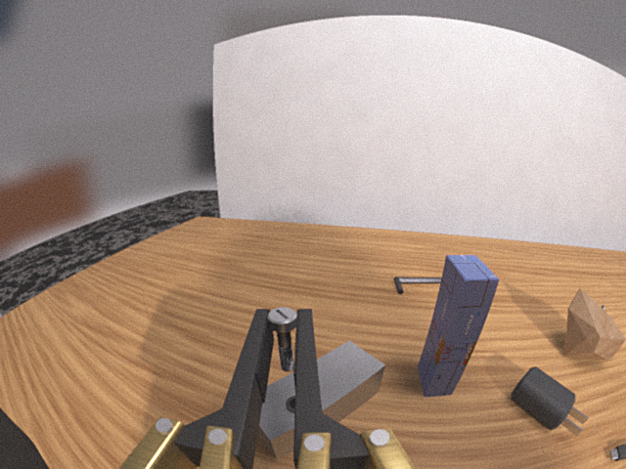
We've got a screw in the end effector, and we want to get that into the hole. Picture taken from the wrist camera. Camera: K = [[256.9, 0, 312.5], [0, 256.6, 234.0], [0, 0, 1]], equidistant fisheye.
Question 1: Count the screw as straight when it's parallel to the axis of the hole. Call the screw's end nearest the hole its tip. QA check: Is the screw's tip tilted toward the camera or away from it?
The tip is tilted 3° toward the camera.
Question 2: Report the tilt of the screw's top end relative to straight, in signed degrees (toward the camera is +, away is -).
-3°
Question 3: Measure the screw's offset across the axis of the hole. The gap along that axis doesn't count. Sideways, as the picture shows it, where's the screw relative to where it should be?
Too far left
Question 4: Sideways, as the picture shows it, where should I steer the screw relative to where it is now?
Further right
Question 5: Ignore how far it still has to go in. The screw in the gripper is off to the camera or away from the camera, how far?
Away from the camera, 1.4 mm.
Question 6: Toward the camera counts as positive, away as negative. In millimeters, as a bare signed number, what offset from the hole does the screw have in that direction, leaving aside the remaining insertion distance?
-1.4
